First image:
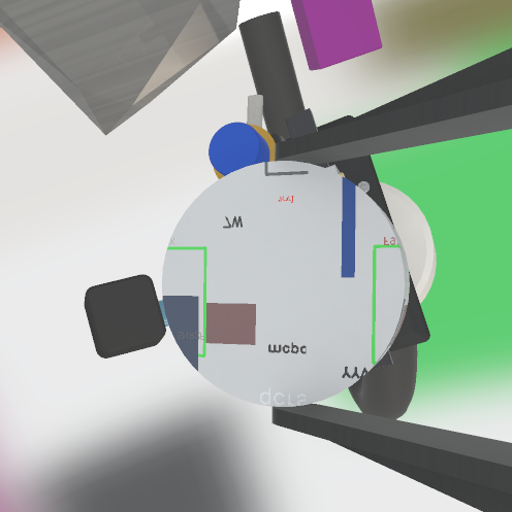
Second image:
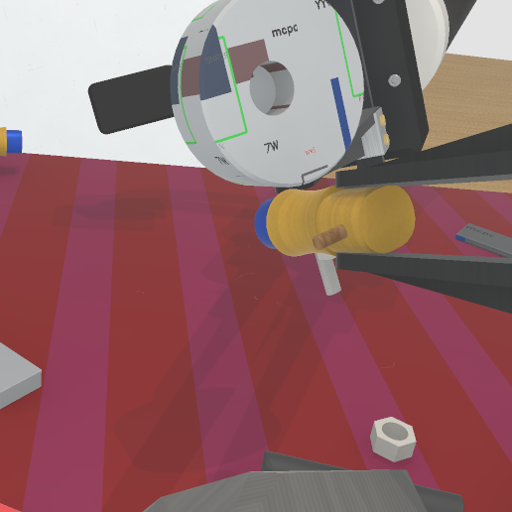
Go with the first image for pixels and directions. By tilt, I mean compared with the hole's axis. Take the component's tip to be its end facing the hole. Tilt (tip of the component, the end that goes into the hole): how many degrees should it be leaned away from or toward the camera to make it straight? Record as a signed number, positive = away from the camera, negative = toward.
-3°
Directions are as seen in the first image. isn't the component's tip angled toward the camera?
no
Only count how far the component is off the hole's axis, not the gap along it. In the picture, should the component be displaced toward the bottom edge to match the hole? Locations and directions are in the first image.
Yes
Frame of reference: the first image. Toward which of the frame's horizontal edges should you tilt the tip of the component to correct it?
Toward the bottom edge
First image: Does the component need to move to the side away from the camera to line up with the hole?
No
